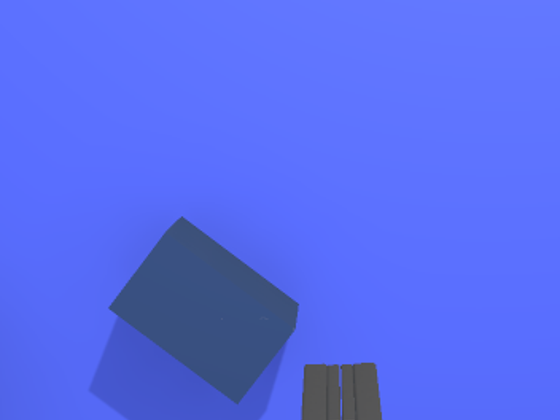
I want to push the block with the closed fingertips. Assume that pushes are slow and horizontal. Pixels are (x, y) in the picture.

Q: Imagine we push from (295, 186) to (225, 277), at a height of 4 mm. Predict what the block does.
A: It slides along with almost no turn.

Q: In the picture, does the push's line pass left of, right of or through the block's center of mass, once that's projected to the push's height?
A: Through it

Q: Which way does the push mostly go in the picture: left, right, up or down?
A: down
